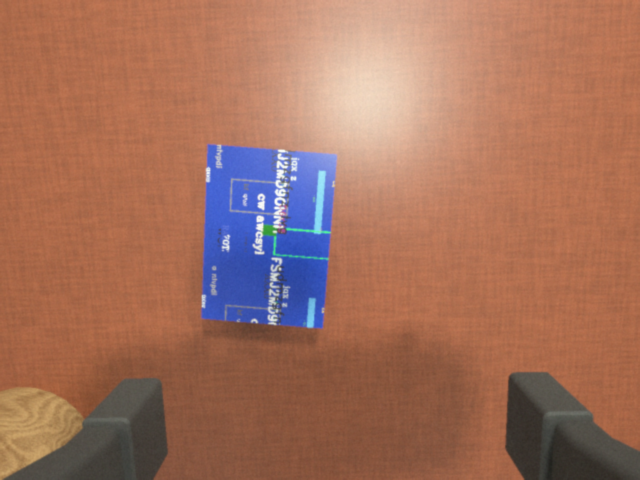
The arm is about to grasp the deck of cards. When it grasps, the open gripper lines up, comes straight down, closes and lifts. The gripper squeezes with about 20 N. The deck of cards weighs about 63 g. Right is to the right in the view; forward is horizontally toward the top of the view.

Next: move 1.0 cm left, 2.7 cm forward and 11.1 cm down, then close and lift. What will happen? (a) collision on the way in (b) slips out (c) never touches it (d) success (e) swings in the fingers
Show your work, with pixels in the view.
Open fingertips: (226, 236) and (397, 232)
Their height above the table: 0.8 cm
Way in: a finger hits the deck of cards at (204, 253).
Answer: a
